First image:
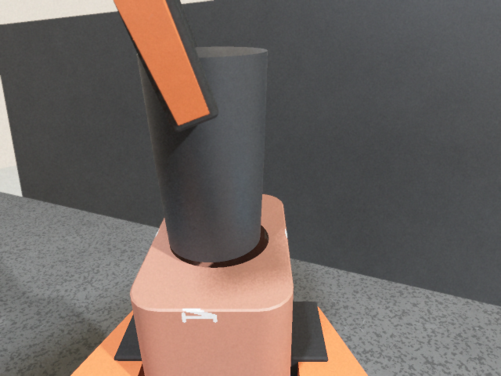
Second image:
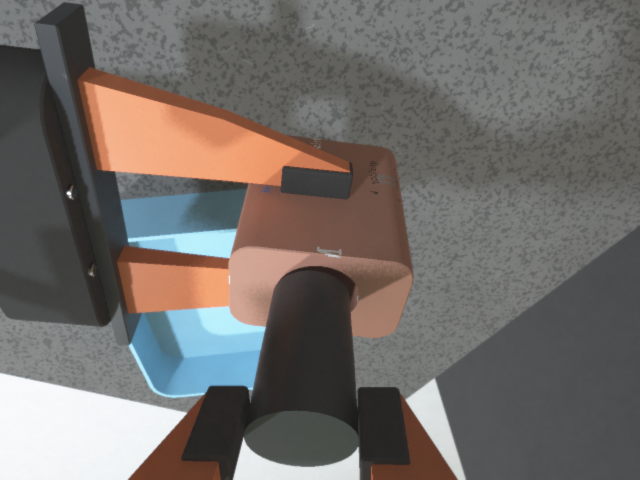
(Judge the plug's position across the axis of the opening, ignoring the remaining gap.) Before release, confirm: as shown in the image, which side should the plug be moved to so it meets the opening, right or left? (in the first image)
Right
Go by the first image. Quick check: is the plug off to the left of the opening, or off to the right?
It's off to the left.
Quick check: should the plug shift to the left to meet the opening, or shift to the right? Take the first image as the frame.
It should shift to the right.
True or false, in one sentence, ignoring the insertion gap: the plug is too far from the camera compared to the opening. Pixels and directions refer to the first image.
False, it is not too far from the camera.
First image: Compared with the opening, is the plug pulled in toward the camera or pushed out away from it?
Pulled in
